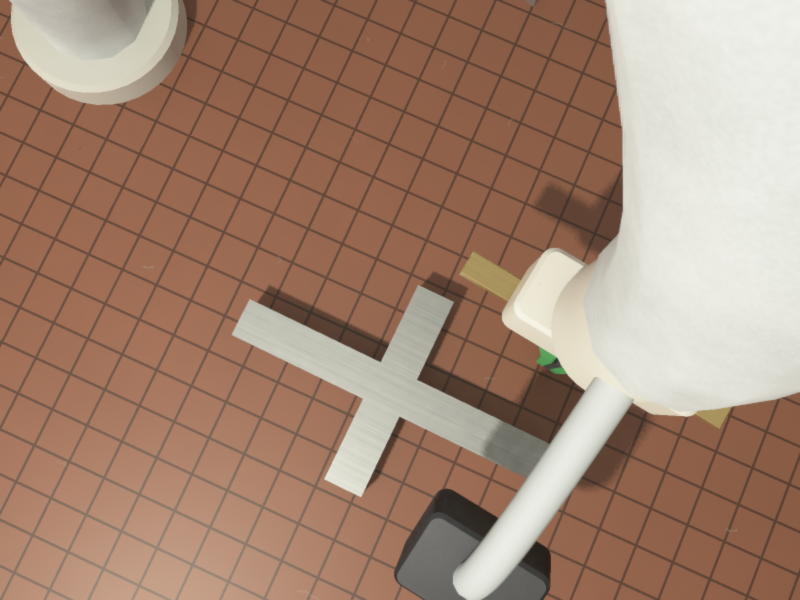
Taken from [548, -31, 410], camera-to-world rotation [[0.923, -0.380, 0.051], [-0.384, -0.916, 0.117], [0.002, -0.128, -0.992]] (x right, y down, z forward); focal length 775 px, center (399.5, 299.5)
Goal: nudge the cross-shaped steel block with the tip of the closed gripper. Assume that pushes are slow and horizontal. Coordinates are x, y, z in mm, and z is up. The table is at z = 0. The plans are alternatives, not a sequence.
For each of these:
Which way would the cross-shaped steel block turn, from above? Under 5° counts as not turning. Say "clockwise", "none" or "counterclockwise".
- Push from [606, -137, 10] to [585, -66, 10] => counterclockwise
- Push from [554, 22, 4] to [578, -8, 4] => clockwise
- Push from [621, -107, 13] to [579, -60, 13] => none
